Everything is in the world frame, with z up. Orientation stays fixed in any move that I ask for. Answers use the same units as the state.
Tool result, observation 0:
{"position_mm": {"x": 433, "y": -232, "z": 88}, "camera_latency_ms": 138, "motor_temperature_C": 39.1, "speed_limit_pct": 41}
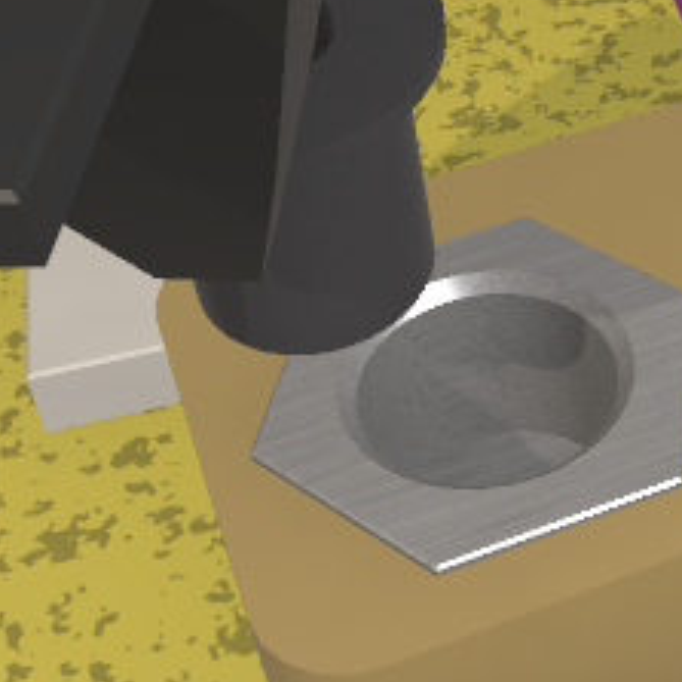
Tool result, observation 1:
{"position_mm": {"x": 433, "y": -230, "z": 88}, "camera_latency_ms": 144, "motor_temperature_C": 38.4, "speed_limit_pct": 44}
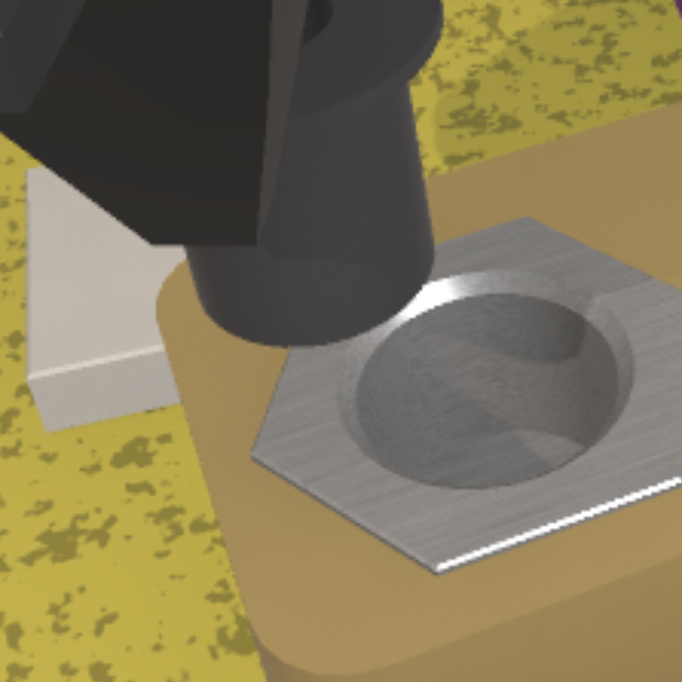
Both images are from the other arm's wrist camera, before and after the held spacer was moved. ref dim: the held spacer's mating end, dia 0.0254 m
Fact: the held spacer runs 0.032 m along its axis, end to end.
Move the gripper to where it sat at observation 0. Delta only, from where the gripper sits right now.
{"x": 0, "y": -2, "z": 0}
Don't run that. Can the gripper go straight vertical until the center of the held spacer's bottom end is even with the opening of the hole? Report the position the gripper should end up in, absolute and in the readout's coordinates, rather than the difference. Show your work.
Now at {"x": 433, "y": -230, "z": 88}
Move by {"x": 0, "y": 0, "z": -24}
x: 433 + 0 = 433
y: -230 + 0 = -230
z: 88 - 24 = 64
=> {"x": 433, "y": -230, "z": 64}
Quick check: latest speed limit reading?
44%
